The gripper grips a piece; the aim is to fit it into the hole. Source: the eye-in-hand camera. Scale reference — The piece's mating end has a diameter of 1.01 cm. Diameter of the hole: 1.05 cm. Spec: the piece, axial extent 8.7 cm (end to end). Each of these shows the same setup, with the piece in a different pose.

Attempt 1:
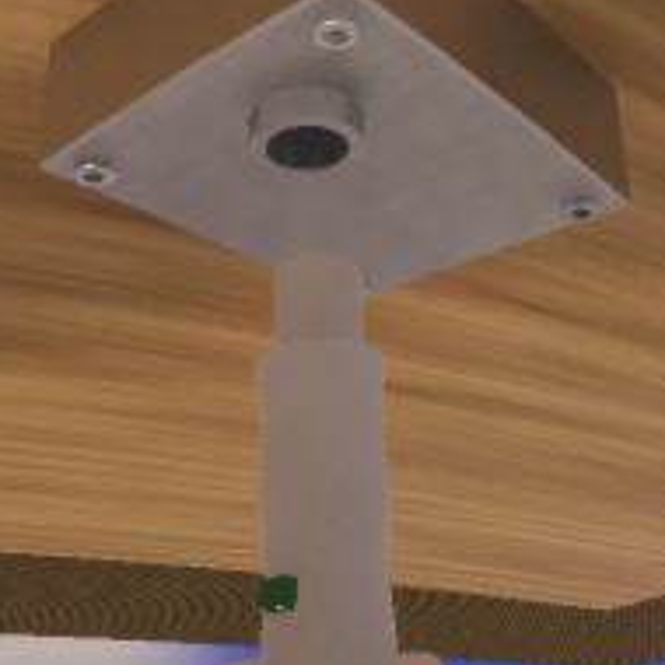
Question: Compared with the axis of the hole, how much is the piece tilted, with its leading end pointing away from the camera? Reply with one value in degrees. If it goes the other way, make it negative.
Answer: 0
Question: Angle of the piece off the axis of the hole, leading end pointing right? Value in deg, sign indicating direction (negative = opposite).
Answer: 0
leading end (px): (317, 272)
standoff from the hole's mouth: 19.3 mm

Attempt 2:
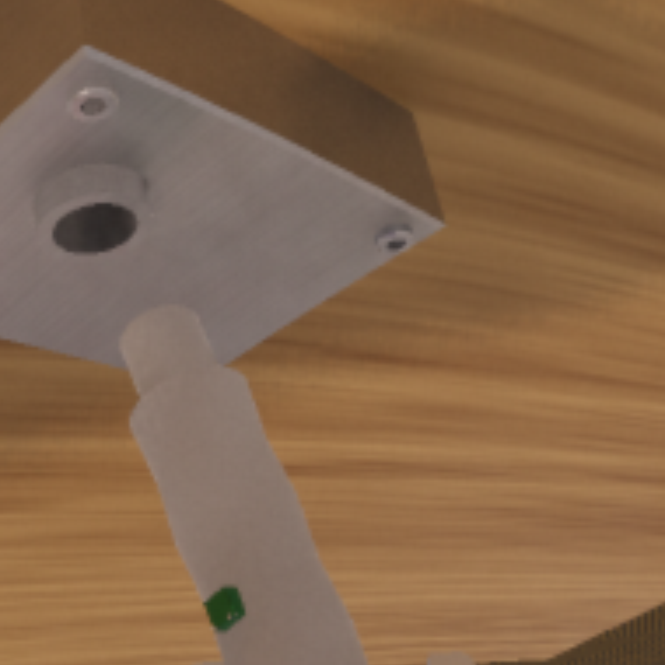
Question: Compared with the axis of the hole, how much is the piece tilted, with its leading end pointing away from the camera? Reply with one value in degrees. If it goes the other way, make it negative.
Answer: 5
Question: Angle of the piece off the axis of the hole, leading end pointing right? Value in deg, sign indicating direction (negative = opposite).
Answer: -10
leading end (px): (158, 330)
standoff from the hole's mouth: 12.2 mm

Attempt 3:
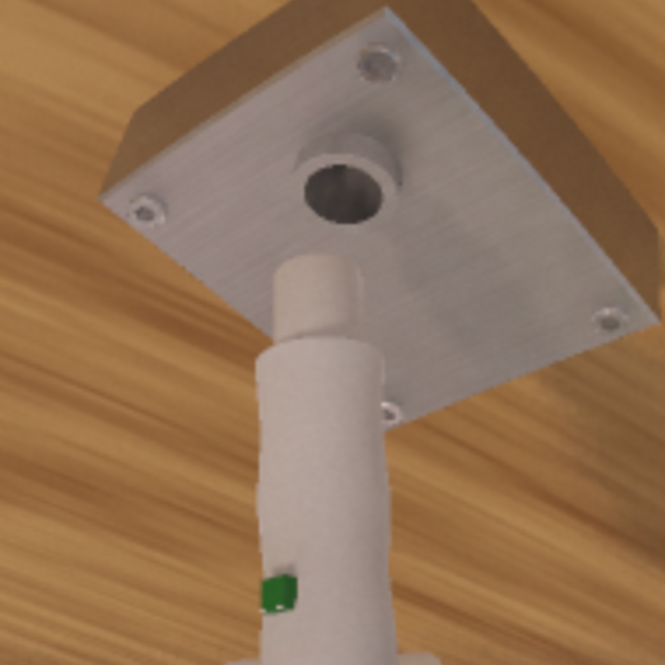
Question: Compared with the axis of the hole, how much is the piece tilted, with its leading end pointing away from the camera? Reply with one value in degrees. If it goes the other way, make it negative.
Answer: -17
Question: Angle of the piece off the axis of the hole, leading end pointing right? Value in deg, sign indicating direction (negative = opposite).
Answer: -12
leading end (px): (317, 272)
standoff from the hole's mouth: 20.6 mm

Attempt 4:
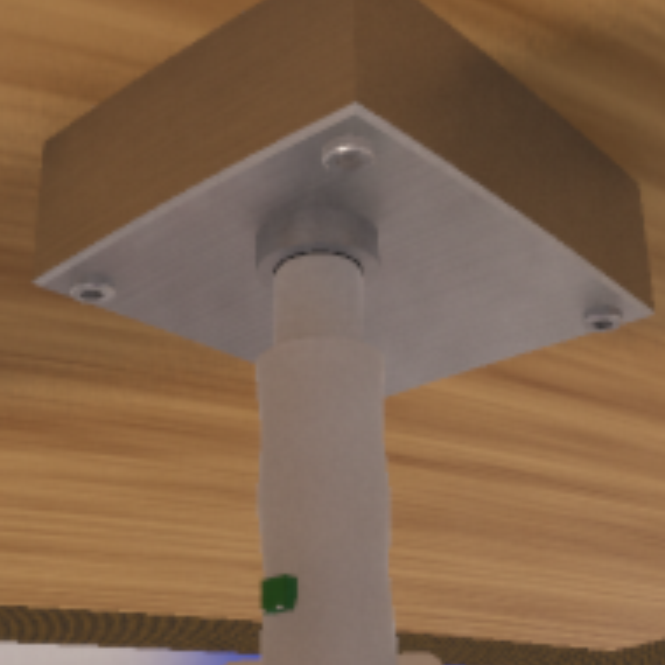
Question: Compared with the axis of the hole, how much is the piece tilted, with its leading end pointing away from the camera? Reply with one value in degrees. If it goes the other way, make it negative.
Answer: 0
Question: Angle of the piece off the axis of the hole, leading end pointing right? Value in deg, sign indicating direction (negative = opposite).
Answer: 0
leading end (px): (317, 272)
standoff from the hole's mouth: 0.2 mm

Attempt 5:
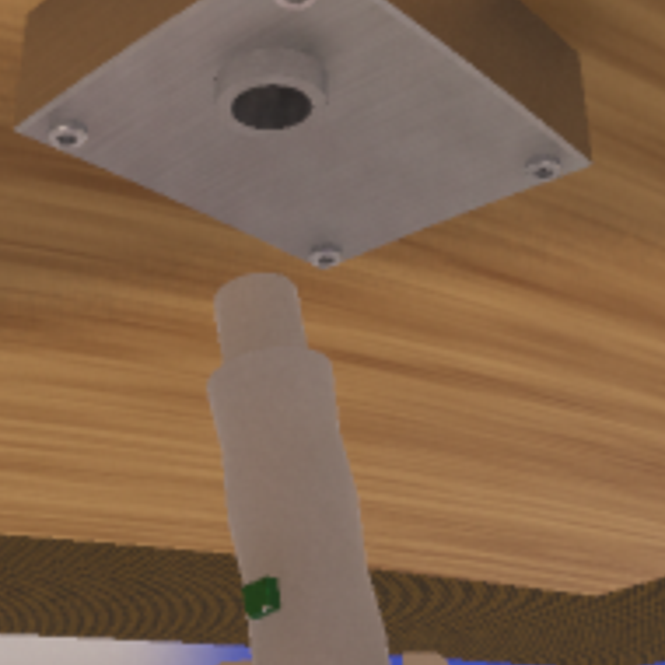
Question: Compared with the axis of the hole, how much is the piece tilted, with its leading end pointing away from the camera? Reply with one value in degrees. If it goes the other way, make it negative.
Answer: 6
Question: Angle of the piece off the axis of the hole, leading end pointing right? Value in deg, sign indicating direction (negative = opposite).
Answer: -8
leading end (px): (254, 294)
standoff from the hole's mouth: 27.8 mm

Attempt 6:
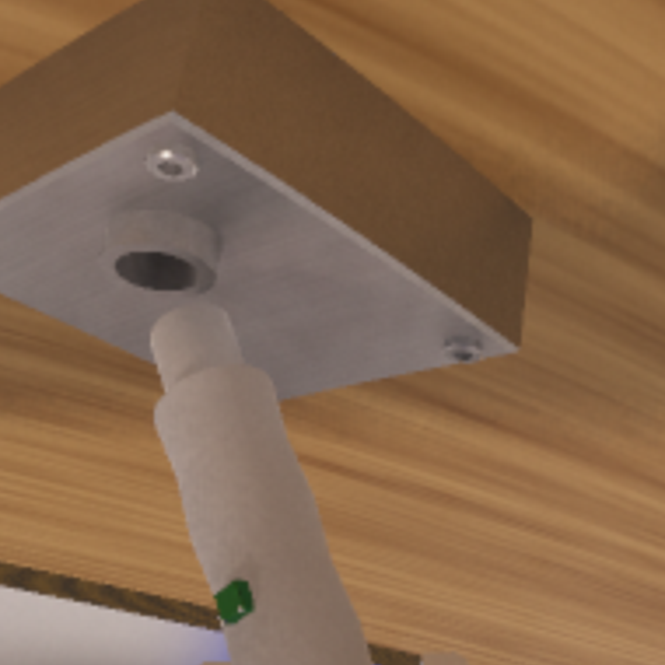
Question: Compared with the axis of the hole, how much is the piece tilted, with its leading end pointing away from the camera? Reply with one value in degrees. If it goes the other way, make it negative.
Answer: 17
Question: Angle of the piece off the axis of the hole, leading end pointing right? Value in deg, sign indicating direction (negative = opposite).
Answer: -22
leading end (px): (188, 328)
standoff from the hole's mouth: 4.5 mm

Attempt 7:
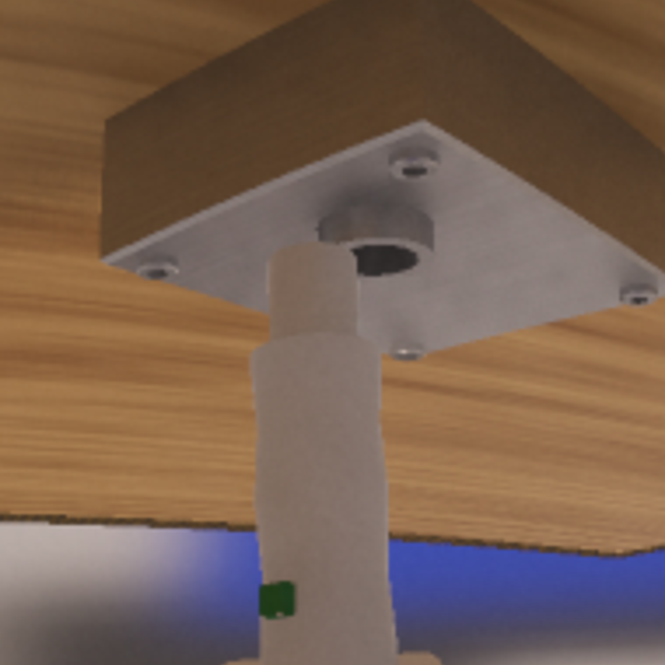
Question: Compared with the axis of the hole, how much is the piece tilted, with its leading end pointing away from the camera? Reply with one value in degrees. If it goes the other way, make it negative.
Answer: 1
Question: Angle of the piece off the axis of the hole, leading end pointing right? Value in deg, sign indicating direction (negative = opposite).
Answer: -1
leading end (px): (312, 259)
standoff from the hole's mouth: 4.4 mm

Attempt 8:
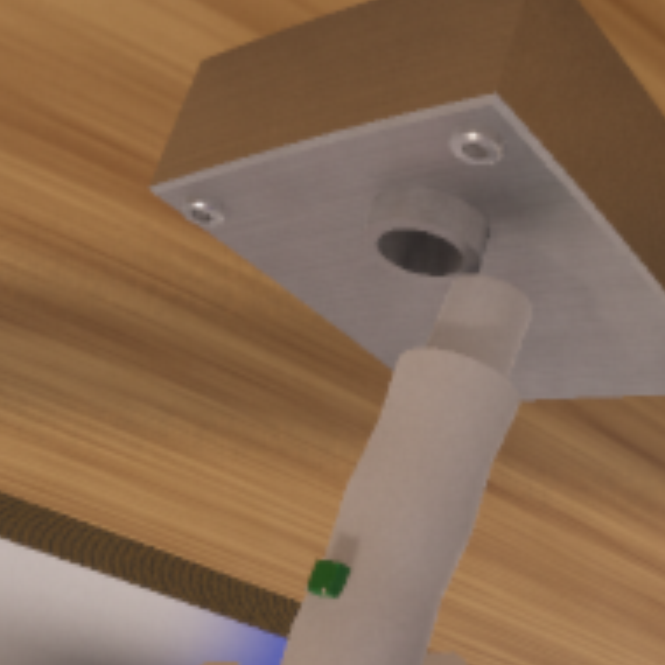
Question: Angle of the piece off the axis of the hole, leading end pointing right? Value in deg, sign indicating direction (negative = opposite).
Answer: 6
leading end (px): (492, 297)
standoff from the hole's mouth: 2.5 mm
